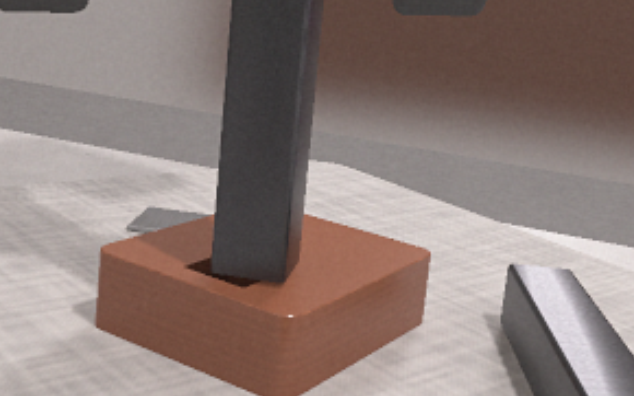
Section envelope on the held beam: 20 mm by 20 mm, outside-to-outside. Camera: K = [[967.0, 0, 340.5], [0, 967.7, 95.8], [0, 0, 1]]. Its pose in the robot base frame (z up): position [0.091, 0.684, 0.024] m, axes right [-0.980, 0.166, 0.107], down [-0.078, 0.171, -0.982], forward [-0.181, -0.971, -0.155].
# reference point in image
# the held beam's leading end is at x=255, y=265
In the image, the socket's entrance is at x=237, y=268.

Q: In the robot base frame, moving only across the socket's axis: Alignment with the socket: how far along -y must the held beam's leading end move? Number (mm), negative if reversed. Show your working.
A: Move right ≈ -4.9 mm, along [-0.99, 0.10, 0.00]
Move farther from the camera ≈ 1.1 mm, along [-0.10, -0.99, 0.00]
y: -4.9 × 0.1 + 1.1 × -0.99 = -1.6 mm
So: 1.6
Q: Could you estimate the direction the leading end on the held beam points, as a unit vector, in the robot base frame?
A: [-0.01, -0.01, -1.00]
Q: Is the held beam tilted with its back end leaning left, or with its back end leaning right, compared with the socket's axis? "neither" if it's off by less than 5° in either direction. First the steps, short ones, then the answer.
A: Leading end at x=255, y=265
50 mm back along its center line: x=272, y=81
If it were straight, that would be at x=273, y=81
The difference has a component of 1.9 px left
At about 3.87 px/mm, that's 1.9 / 3.87 = 0.5 mm
Its back end leans asin(0.5 / 50) = 1° that way, so its leading end points right
So: neither
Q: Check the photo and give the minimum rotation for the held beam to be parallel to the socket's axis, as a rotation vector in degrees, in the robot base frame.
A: [1, -1, 0]
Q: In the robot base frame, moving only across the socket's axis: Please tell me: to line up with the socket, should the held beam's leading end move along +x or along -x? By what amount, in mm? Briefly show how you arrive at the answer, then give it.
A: Move right ≈ -4.9 mm, along [-0.99, 0.10, 0.00]
Move farther from the camera ≈ 1.1 mm, along [-0.10, -0.99, 0.00]
x: -4.9 × -0.99 + 1.1 × -0.1 = 4.7 mm
So: +x, 4.7 mm
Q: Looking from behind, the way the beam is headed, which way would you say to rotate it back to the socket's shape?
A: Clockwise.
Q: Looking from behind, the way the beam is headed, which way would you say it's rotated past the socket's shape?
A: Counterclockwise.
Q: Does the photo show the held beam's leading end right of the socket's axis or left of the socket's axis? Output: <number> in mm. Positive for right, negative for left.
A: 4.9
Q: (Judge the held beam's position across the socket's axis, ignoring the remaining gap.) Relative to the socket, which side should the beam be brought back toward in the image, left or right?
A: Left
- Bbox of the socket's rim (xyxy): [182, 250, 290, 288]
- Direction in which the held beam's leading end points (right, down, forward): [-0.10, 0.98, 0.17]
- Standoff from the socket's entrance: 1.6 mm
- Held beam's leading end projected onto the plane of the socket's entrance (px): x=255, y=271
